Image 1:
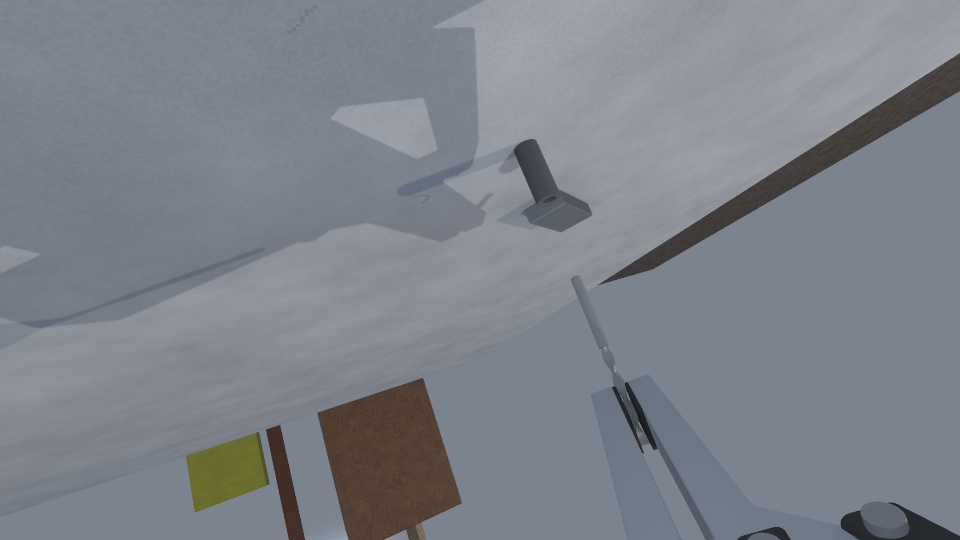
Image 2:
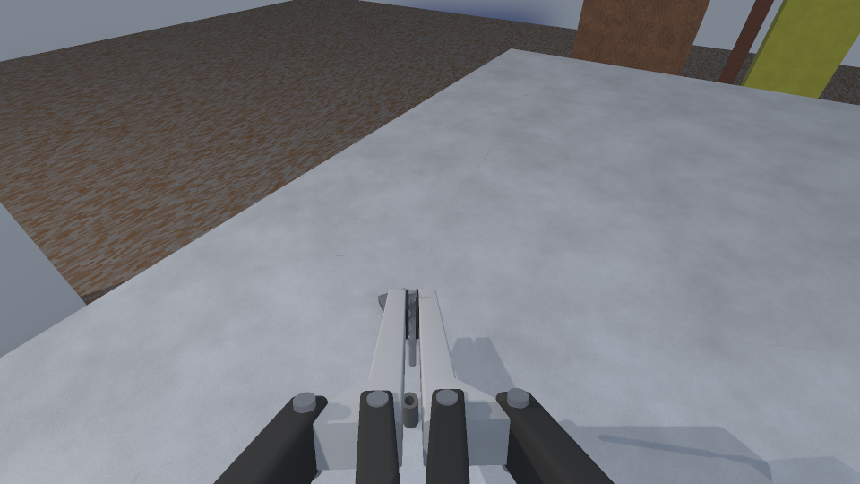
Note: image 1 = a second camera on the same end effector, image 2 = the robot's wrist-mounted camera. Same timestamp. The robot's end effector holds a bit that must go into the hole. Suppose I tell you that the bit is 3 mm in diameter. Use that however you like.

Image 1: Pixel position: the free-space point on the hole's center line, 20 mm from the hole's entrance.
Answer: (574, 258)

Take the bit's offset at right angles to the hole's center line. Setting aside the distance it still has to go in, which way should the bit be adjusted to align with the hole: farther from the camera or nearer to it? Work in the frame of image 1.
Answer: Nearer

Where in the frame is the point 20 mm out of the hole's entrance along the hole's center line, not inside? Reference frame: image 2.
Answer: (408, 376)

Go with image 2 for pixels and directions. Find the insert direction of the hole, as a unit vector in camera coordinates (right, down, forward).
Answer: [-0.01, 0.76, 0.65]

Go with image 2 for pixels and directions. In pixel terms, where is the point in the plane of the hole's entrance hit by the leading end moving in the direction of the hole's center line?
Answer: (413, 393)

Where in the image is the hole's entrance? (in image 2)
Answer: (409, 400)

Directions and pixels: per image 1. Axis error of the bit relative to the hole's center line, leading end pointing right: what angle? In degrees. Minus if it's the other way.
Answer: 1

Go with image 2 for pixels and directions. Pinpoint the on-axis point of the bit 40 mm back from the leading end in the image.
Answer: (412, 307)

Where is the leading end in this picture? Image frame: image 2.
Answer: (412, 364)

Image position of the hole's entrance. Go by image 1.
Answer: (548, 200)

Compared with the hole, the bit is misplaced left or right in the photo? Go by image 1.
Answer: Left

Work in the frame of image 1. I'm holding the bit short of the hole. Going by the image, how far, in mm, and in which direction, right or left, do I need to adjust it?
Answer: 2.0 mm, right

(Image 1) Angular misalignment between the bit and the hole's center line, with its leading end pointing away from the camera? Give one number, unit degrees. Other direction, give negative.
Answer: 4

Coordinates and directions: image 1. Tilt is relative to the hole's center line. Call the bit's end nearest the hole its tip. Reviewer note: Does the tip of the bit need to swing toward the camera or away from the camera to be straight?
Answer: The tip needs to swing 4° toward the camera.

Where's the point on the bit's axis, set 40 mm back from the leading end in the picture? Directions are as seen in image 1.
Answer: (630, 410)

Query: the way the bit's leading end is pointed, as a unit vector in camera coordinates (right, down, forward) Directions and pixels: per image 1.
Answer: [-0.30, -0.90, 0.33]

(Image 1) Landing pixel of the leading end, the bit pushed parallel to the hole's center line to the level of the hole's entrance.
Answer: (544, 206)

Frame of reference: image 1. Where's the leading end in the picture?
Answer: (575, 277)

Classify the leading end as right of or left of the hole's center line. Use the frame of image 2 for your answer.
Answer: right

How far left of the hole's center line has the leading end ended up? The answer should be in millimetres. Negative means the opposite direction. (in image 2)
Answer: -2.0
